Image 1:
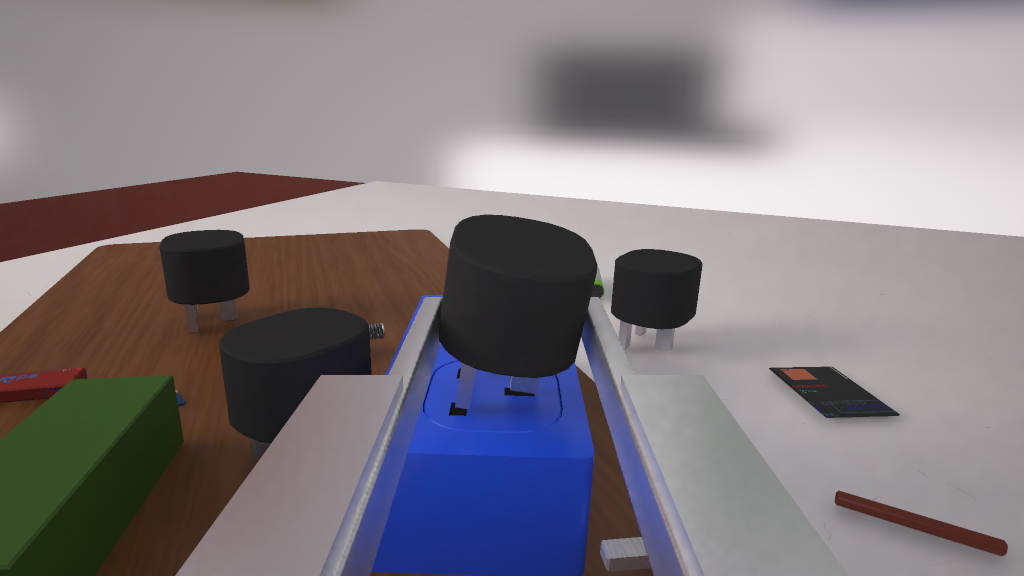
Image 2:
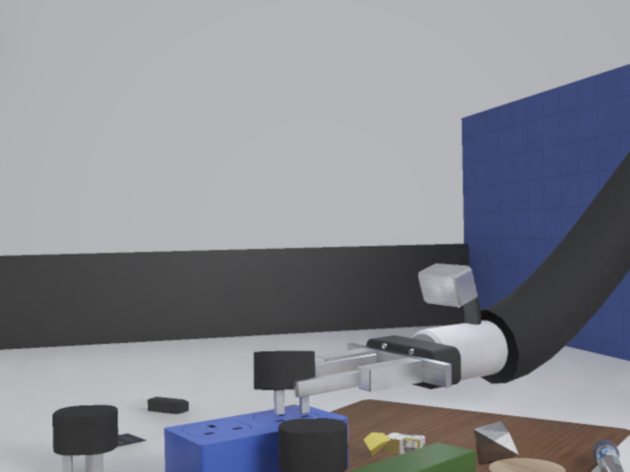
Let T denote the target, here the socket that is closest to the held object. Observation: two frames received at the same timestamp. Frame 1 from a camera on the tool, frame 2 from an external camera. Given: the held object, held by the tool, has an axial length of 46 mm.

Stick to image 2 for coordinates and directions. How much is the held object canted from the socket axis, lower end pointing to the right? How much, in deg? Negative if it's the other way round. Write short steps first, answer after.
Lower end at (284, 413)
30 mm back along its center line: (284, 372)
If it were straight, that would be at (284, 373)
The difference has a component of 0.5 px to the right
At about 1.35 px/mm, that's 0.5 / 1.35 = 0.4 mm
Its tail end leans asin(0.4 / 30) = 1° that way, so its lower end points to the left
Final answer: -1

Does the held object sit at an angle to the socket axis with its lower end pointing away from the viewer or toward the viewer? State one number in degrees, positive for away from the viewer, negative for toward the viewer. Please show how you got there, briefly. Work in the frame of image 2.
If it were straight, the held object would be seen about 77° from end-on
It's seen about 87° from end-on
Its tail end leans 87 - 77 = 10° away from the viewer, so its lower end points toward the viewer
Final answer: -10

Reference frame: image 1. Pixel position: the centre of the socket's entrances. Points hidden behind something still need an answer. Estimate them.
(494, 391)

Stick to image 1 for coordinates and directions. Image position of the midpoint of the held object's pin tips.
(498, 385)

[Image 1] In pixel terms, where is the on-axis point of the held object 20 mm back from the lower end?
(509, 326)

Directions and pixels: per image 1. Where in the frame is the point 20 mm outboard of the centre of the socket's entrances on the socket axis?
(495, 328)

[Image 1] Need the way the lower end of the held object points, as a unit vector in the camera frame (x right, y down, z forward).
[-0.17, 0.90, 0.40]

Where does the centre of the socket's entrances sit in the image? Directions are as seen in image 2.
(285, 416)

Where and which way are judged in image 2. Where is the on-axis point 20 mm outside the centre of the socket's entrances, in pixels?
(285, 389)

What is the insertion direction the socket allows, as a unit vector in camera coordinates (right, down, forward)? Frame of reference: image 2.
[0.02, 1.00, 0.01]

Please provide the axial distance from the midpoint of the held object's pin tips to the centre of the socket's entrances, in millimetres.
1.8

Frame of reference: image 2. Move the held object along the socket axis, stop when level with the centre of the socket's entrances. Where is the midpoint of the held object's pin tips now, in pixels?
(284, 415)

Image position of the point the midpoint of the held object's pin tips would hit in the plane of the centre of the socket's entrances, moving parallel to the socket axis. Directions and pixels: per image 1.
(497, 391)

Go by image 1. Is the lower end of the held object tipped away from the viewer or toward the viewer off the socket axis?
away

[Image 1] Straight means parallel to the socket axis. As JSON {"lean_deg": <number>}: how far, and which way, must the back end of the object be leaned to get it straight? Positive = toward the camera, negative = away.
{"lean_deg": -6}
